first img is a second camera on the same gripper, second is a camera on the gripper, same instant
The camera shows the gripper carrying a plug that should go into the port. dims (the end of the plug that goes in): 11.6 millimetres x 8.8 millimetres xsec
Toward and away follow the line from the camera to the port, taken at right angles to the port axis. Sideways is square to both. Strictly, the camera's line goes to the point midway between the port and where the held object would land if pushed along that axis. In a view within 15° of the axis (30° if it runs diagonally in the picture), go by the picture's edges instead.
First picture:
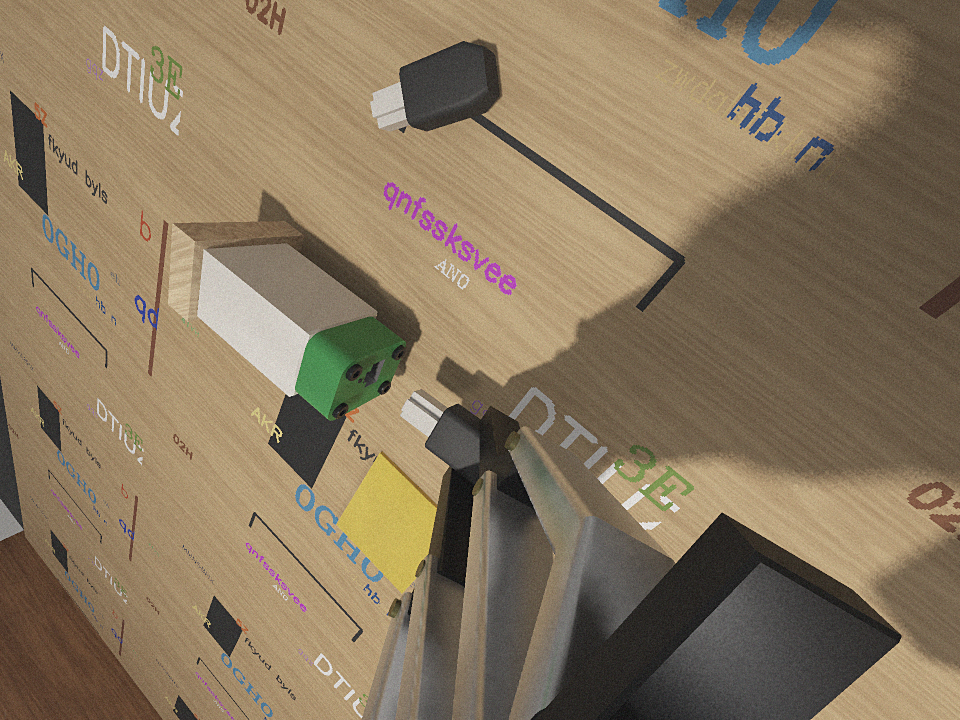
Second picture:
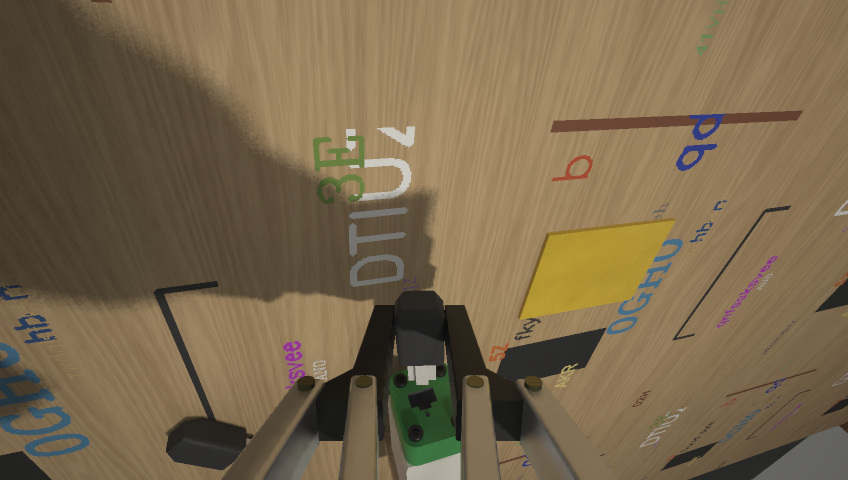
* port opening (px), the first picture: (374, 373)
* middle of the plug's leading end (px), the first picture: (410, 401)
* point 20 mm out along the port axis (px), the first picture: (412, 403)
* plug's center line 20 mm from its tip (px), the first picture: (451, 431)
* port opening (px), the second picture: (422, 397)
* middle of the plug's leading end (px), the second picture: (422, 373)
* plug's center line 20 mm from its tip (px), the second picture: (420, 344)
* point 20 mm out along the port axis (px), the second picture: (422, 372)
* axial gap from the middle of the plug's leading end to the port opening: 19.2 mm
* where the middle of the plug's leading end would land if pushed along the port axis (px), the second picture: (422, 397)
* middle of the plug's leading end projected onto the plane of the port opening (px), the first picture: (374, 373)
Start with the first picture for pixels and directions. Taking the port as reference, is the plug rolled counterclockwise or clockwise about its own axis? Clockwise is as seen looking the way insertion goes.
clockwise
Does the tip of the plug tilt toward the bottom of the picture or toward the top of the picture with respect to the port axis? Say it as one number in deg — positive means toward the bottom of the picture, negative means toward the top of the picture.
+2
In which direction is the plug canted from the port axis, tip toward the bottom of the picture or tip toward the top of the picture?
down
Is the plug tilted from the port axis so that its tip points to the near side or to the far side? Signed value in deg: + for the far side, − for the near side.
0
